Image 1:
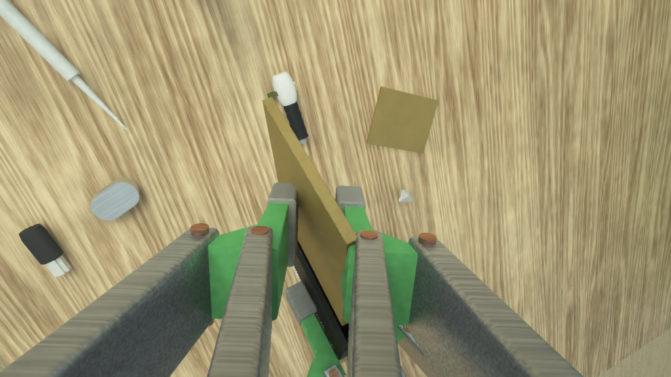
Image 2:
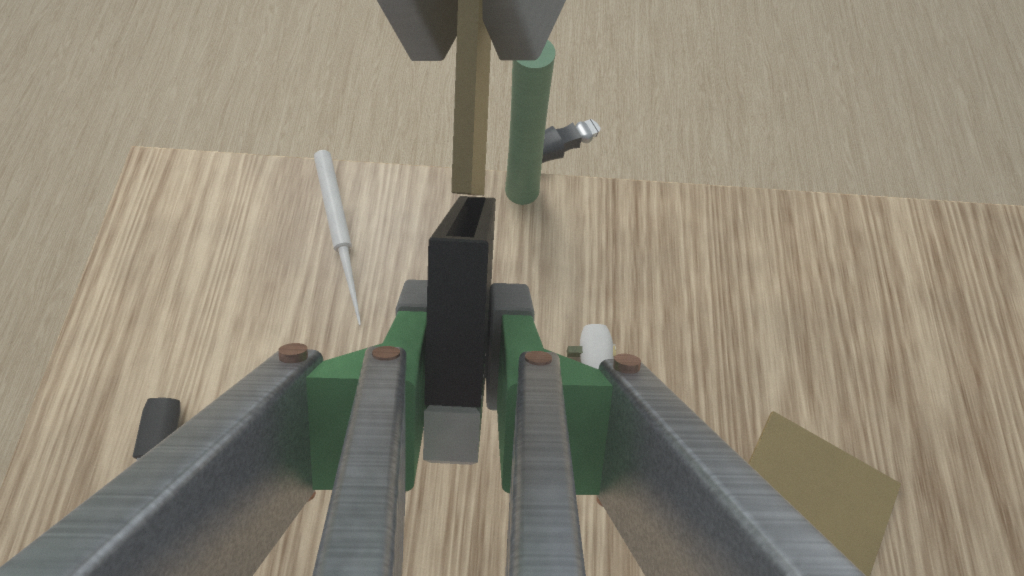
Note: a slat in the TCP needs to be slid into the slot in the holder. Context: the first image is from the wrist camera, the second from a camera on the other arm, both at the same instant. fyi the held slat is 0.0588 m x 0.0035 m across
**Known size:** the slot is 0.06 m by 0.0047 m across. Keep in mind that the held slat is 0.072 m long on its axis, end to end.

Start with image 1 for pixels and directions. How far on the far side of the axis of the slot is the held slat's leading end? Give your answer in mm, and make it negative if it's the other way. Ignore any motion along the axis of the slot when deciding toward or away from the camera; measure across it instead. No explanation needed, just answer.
4.2
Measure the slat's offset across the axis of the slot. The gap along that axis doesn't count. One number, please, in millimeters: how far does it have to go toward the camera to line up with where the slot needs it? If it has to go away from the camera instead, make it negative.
+4.2 mm
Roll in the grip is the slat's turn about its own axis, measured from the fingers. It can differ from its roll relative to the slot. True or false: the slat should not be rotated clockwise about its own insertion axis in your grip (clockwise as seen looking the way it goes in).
False
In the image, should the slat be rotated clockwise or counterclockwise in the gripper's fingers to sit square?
clockwise
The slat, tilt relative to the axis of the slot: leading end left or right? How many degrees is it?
3 degrees right
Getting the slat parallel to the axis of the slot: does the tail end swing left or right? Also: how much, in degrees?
3 degrees right
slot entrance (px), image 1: (319, 275)
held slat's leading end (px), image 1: (314, 263)
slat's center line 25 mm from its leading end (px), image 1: (311, 236)
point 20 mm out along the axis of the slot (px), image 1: (320, 260)
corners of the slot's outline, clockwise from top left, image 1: (286, 221), (295, 217), (357, 337), (347, 342)
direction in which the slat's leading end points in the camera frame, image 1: [0.00, 0.57, 0.82]
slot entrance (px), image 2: (470, 212)
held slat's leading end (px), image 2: (471, 194)
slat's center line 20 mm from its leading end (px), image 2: (475, 101)
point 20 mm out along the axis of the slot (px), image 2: (474, 116)
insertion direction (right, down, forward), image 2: [-0.06, 0.97, 0.25]
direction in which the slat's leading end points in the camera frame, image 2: [-0.05, 0.99, 0.14]
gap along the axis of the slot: 3.4 mm
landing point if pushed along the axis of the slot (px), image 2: (470, 209)
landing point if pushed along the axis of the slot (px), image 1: (314, 265)
